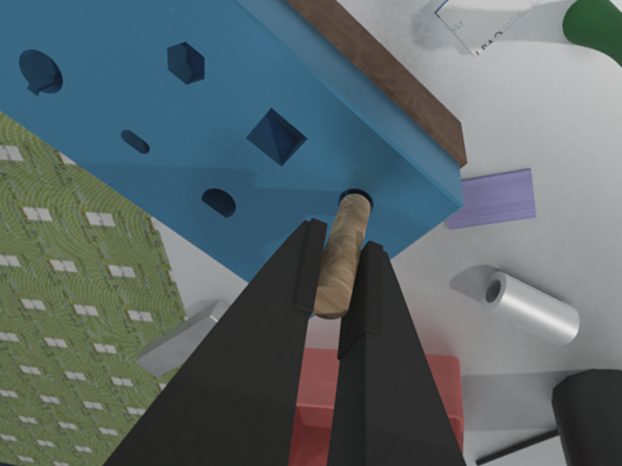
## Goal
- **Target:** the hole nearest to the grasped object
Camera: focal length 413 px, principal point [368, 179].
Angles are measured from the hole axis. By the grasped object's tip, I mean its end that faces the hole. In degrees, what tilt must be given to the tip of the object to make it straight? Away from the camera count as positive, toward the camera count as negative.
-5.2°
